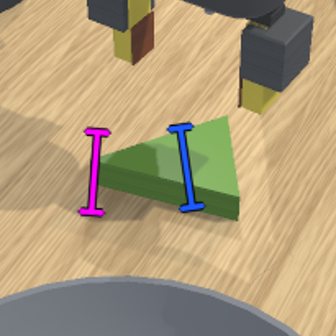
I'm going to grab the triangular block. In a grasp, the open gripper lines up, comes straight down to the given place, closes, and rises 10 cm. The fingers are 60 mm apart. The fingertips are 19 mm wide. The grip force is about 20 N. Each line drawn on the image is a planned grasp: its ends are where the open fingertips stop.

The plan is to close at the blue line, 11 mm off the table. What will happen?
It's held firmly, and lifts cleanly.
